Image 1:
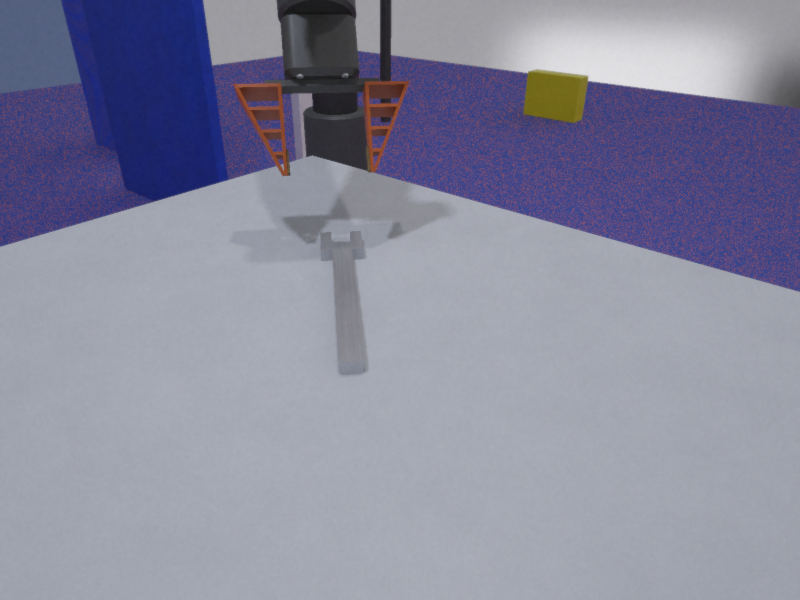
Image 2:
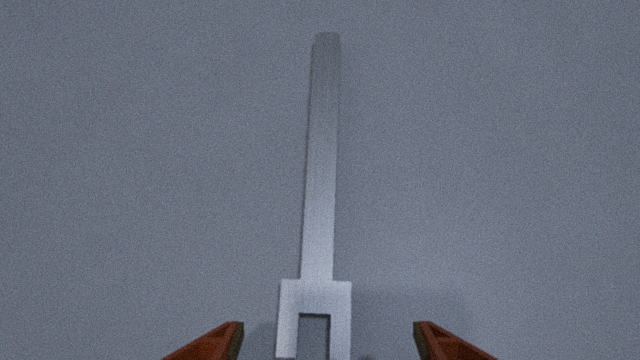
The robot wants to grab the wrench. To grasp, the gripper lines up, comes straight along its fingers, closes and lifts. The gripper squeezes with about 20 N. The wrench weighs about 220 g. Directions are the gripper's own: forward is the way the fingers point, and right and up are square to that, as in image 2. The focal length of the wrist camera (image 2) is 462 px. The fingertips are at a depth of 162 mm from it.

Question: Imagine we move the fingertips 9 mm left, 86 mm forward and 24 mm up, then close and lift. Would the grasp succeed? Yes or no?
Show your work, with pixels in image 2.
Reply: Open fingertips: [254, 198] and [367, 198]
Their height above the table: 5 mm
Way in: clear.
The fingers overlap it by 7 mm from their tips.
Width at the pads: 15 mm
Once gripped, the pads press on it head-on.
Weight: about 220 g
Center of mass: [320, 190]
The pads can hold that.
Answer: Yes
